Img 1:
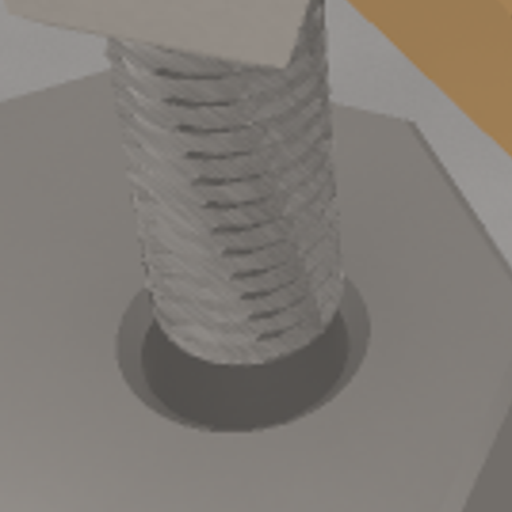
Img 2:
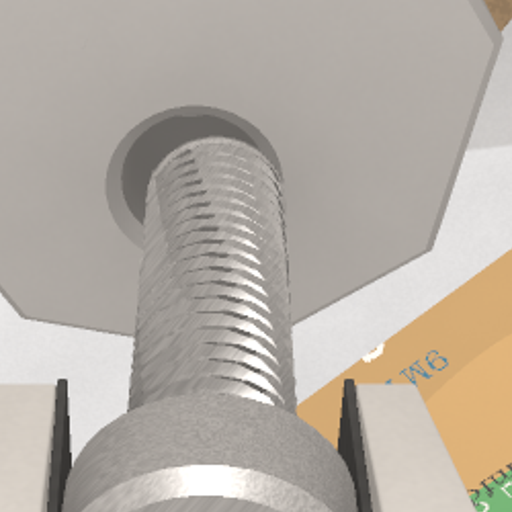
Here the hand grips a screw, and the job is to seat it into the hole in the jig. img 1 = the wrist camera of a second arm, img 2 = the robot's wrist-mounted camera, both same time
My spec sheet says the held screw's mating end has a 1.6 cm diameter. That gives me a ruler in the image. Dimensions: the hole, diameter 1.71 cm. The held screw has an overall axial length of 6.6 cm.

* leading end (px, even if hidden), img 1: [246, 295]
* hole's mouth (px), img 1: [242, 333]
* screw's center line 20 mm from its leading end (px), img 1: [226, 120]
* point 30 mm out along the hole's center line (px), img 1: [201, 51]
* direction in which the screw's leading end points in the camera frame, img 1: [0.04, 0.69, 0.72]
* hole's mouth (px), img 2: [194, 187]
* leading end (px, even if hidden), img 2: [216, 194]
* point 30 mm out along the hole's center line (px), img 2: [199, 325]
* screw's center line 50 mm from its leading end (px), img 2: [210, 473]
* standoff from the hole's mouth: 2.0 mm
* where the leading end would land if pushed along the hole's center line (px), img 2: [215, 186]
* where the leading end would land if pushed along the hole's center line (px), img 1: [249, 311]
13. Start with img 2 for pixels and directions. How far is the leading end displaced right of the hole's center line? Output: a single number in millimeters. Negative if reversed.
+2.5
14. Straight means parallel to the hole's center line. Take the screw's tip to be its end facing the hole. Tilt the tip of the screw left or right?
Left
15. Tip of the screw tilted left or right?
Right
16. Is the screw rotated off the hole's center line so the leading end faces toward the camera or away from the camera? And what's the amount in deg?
toward, 2 deg
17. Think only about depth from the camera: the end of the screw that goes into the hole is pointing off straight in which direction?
Toward the camera
